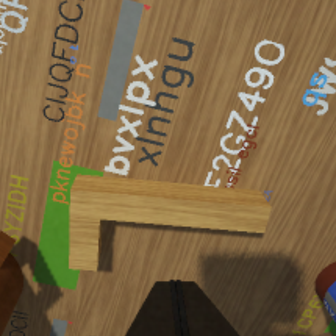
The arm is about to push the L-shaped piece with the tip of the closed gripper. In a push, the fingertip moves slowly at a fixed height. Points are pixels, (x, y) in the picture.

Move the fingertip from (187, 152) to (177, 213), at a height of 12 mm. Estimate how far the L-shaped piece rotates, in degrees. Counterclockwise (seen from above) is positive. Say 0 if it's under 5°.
-14
